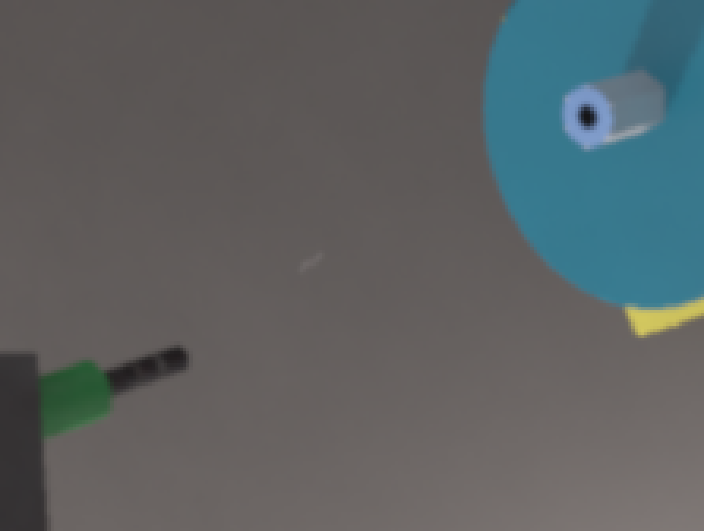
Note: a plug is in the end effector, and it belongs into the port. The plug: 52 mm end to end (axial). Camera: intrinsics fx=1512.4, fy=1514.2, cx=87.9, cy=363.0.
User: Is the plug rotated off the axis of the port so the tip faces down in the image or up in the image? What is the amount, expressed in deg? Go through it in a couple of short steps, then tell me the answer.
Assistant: Tip at [184, 356]
20 mm back along its center line: [54, 403]
If it were straight, that would be at [52, 401]
The difference has a component of 2.1 px down in the image
At about 8.13 px/mm, that's 2.1 / 8.13 = 0.3 mm
Its tail end leans asin(0.3 / 20) = 1° that way, so its tip points up in the image
Answer: Up, 1 deg
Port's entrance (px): [587, 116]
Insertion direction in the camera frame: [0.84, -0.28, 0.47]
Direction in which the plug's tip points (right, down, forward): [0.83, -0.29, 0.48]
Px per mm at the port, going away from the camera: 5.1
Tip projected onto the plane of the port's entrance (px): [619, 207]
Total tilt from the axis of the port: 1 deg
